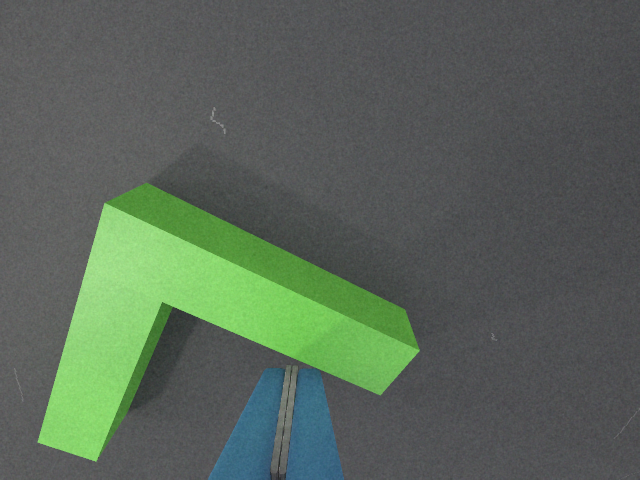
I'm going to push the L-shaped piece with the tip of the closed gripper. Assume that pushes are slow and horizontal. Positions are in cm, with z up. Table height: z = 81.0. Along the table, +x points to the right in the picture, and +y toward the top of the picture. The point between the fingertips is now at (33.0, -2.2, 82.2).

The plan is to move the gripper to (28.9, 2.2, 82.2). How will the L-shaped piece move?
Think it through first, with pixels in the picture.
The push goes from (293, 384) to (117, 244).
In the picture, it goes mostly left.
The center of mass is at (189, 324). Projected to the push's height, it's at (184, 332).
The push's line passes above the center of mass.
Pushing left, above the center of mass, turns it counterclockwise.
Answer: It slides, and turns counterclockwise by about 25° (seen from above).
